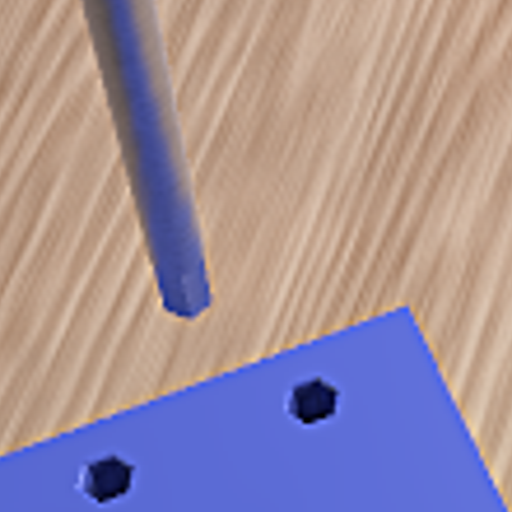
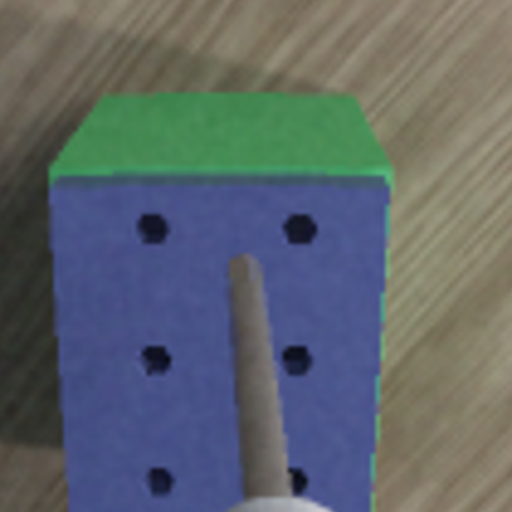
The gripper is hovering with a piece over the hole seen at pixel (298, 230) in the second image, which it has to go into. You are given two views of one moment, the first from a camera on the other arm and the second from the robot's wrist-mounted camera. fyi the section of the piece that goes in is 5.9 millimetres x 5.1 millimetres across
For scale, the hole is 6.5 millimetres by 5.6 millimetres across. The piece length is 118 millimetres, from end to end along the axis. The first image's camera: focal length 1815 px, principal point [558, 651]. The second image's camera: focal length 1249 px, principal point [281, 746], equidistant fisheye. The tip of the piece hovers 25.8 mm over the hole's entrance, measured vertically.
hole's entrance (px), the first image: [311, 400]
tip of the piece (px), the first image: [186, 297]
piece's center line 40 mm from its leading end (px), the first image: [135, 74]
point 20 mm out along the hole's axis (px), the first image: [282, 300]
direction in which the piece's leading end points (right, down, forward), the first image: [-0.08, 0.30, 0.95]
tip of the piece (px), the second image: [242, 267]
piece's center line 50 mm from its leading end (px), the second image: [261, 444]
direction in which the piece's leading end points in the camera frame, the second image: [-0.07, -0.75, 0.66]
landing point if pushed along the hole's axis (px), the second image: [243, 227]
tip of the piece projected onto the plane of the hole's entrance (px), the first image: [234, 427]

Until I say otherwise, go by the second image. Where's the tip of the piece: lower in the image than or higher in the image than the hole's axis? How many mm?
higher, 0.5 mm

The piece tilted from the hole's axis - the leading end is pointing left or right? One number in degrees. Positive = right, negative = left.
-3

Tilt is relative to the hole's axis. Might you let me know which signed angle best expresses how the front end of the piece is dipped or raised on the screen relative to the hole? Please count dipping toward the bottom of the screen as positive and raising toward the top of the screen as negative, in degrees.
-10°

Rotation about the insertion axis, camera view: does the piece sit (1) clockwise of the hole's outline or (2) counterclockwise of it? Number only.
2

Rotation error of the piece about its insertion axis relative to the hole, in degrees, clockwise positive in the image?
-20

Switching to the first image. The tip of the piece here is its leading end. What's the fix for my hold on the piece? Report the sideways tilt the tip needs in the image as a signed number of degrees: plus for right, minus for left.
4°

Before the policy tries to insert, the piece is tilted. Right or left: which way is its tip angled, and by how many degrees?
Left, 4 degrees
